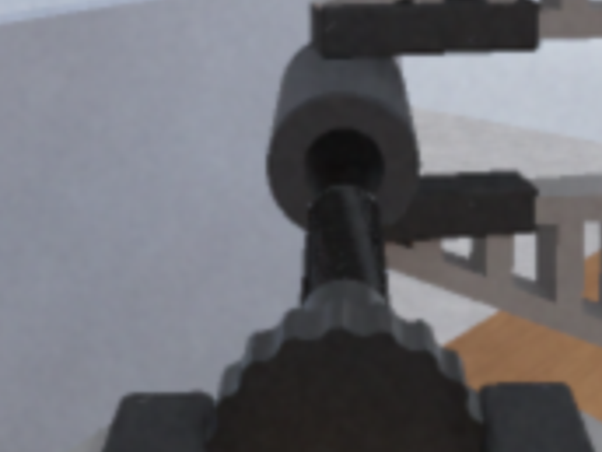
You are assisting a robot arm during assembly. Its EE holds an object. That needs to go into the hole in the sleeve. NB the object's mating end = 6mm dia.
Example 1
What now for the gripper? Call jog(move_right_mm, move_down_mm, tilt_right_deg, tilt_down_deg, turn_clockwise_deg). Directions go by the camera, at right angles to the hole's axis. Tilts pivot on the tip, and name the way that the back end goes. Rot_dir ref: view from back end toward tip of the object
jog(0.0, 0.0, 0, 0, 0)
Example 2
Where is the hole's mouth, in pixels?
[343, 167]
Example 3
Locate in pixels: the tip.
[344, 220]
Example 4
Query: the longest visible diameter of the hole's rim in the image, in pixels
82
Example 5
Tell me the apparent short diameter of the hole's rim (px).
79
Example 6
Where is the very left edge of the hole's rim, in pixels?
[302, 168]
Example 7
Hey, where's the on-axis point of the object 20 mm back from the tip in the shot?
[344, 306]
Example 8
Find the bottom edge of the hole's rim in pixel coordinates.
[343, 207]
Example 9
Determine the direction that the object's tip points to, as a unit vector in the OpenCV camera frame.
[-0.04, -0.18, 0.98]
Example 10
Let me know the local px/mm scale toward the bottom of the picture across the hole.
11.0
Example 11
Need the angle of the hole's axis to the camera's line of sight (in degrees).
14.4
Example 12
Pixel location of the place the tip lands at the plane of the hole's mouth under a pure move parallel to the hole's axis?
[343, 167]
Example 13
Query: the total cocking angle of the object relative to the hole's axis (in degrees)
0.0
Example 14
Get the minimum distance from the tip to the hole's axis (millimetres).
0.0
